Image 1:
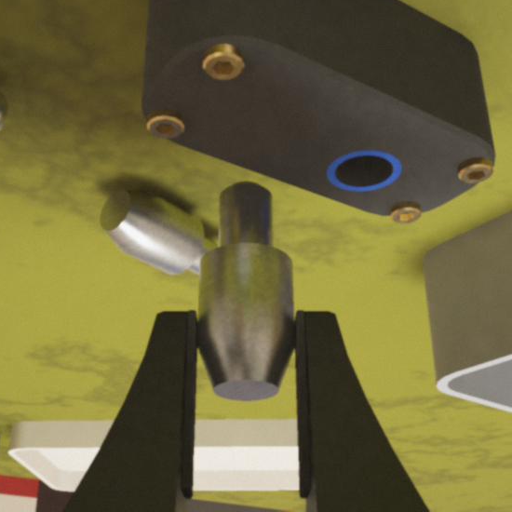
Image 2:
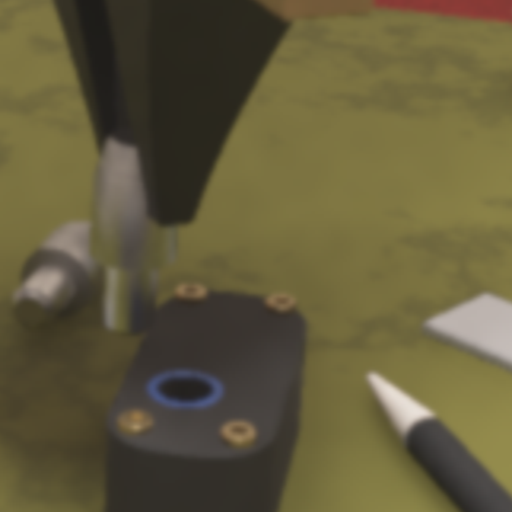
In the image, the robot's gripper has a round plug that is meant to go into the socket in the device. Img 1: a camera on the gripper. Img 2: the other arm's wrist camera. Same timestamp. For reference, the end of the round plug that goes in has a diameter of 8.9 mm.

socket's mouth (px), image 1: (364, 171)
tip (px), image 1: (246, 191)
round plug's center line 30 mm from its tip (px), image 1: (246, 360)
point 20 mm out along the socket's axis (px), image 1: (372, 280)
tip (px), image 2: (128, 328)
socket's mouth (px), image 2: (185, 389)
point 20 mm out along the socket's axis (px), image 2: (190, 278)
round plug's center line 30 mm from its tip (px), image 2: (137, 164)
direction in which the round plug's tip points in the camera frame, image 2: [-0.09, 0.92, 0.37]
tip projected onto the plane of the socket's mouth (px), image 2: (128, 340)
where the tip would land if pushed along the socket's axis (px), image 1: (246, 179)

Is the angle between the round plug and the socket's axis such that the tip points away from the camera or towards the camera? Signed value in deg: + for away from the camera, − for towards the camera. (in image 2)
0

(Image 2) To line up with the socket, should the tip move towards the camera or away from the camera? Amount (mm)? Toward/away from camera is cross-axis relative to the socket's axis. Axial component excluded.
towards, 17 mm

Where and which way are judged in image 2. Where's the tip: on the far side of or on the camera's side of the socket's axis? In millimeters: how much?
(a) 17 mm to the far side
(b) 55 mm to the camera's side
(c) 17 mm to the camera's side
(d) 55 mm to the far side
a

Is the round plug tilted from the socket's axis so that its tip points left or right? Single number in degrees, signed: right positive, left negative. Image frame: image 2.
-1

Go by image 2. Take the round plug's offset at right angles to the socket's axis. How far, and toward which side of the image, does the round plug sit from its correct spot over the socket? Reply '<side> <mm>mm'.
left 10mm

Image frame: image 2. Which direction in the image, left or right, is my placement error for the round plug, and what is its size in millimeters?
Left, 10 mm

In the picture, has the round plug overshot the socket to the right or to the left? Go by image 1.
It has overshot to the left.

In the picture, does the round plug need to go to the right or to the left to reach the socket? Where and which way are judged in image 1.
It needs to go to the right.
